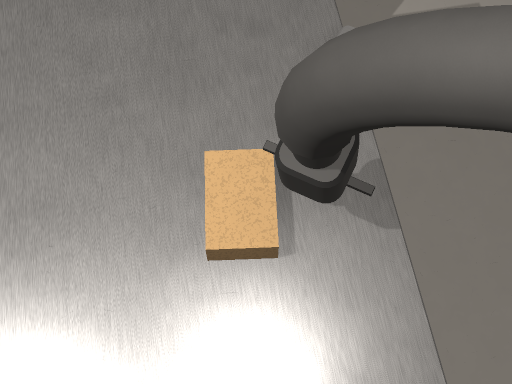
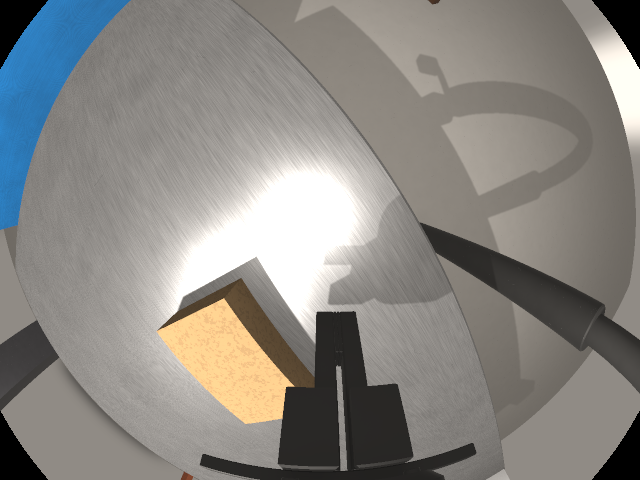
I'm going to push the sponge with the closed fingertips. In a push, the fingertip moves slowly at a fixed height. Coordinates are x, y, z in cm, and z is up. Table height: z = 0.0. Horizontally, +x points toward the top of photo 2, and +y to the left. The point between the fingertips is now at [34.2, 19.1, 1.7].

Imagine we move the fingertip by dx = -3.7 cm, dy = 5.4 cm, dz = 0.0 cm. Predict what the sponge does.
It slides along with almost no turn.

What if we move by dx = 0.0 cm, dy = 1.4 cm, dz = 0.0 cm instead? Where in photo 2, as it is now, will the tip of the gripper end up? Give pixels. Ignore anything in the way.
[312, 319]

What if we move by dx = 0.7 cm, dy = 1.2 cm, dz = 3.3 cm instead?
[312, 346]

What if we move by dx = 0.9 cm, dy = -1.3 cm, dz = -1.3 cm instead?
[354, 296]
